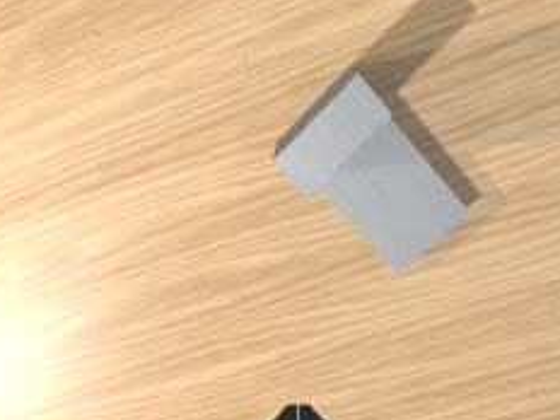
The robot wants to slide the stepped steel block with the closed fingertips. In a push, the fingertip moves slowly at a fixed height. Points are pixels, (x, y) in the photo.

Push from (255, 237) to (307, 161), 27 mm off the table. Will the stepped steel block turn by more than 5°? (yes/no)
yes
